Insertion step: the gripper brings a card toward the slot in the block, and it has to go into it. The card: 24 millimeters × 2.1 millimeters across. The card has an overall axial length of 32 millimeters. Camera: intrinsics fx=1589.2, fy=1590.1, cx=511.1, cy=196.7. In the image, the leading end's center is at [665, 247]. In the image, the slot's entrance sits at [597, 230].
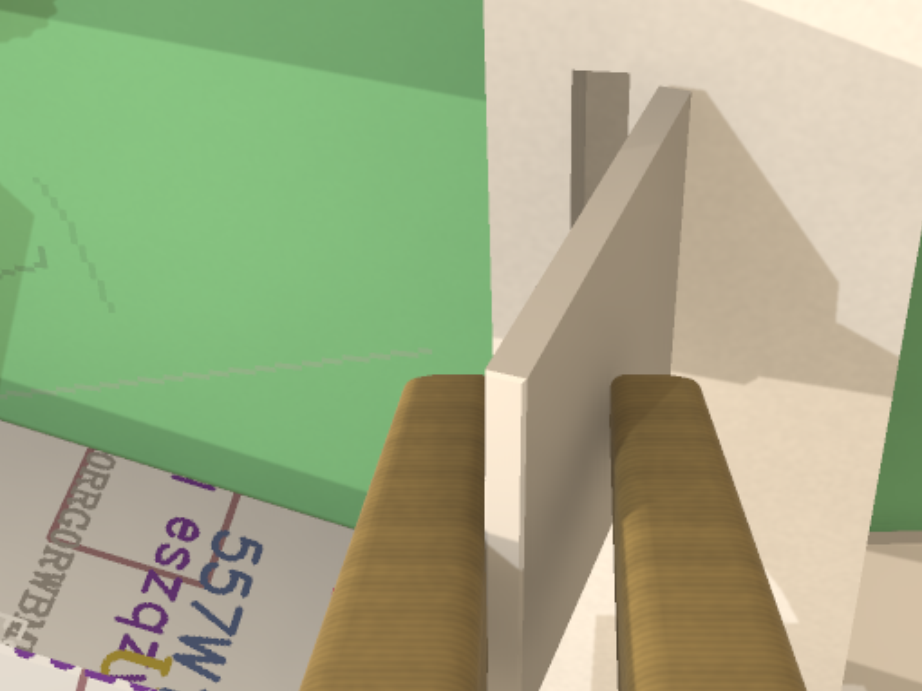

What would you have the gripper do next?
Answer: Swing the card's tail end 13° right and 5° away from the camera, pivoting on its leading end. Move the card 5 mm left and 1 mm away from the camera. Then push it straight in.
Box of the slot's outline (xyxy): [568, 69, 630, 370]
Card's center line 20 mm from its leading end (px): [574, 425]
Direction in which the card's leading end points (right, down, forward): [0.34, -0.48, 0.81]
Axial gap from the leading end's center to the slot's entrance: 2 mm
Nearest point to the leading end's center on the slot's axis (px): [594, 251]
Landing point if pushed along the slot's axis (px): [666, 225]
